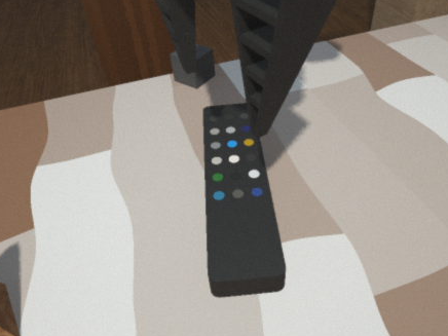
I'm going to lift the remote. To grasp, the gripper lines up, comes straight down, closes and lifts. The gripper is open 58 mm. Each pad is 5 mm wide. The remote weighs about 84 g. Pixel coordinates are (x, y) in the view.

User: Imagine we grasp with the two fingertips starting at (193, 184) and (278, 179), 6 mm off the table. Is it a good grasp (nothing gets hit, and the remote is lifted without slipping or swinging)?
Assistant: Yes
